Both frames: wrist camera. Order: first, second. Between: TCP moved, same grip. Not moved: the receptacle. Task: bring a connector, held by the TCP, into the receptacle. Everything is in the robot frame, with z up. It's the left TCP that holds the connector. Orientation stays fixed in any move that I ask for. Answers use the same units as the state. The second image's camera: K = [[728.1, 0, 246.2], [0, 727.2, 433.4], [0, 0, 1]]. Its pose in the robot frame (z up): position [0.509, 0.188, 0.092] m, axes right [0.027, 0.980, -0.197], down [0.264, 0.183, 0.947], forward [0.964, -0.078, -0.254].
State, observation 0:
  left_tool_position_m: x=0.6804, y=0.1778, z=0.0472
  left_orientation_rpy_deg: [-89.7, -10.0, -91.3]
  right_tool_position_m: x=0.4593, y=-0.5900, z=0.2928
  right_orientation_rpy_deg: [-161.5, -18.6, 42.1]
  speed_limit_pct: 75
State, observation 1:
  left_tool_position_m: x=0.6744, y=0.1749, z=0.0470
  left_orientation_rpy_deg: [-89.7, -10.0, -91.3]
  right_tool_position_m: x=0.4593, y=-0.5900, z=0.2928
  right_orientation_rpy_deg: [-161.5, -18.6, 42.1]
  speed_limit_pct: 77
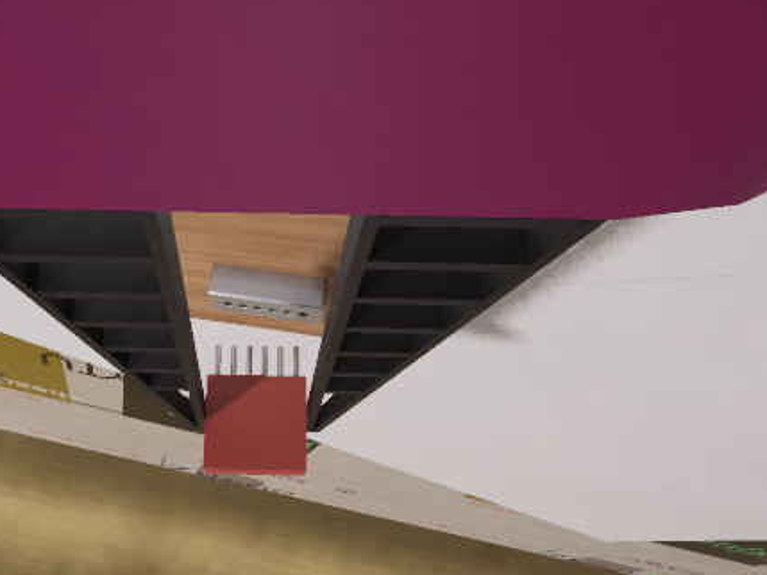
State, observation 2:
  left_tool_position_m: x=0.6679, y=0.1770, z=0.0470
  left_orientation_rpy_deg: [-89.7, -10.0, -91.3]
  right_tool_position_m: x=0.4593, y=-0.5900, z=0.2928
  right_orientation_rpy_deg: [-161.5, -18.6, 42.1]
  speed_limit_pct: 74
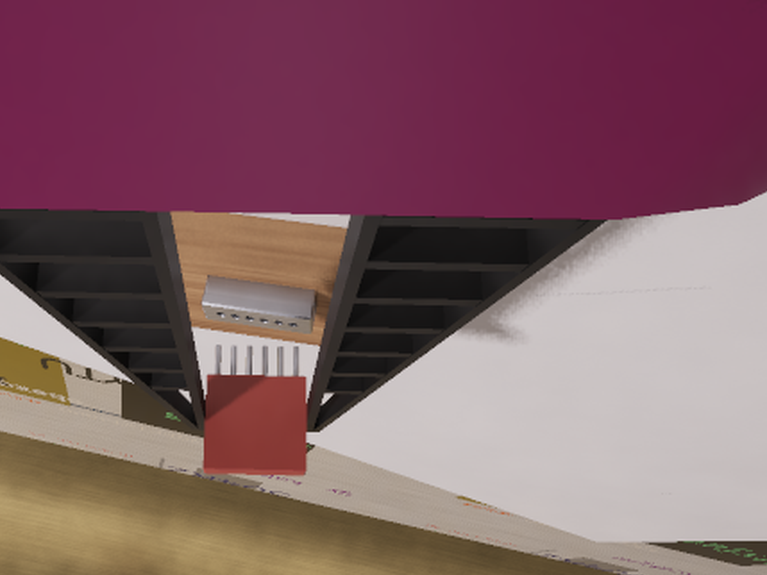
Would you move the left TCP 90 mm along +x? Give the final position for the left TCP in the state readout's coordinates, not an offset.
x=0.7579, y=0.1770, z=0.0470
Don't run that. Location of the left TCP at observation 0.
x=0.6804, y=0.1778, z=0.0472
